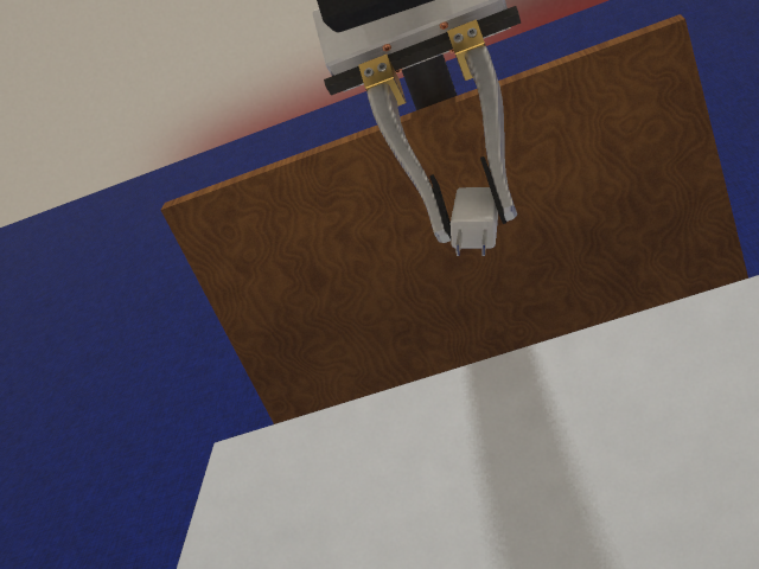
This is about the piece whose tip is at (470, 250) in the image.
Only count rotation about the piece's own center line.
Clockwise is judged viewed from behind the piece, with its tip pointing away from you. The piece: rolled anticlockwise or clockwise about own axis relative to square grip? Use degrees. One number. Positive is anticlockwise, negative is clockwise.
+17

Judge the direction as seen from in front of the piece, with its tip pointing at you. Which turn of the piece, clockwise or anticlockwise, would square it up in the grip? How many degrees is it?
Anticlockwise, 17°

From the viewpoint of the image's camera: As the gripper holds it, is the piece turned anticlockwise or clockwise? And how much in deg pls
Clockwise, 17°
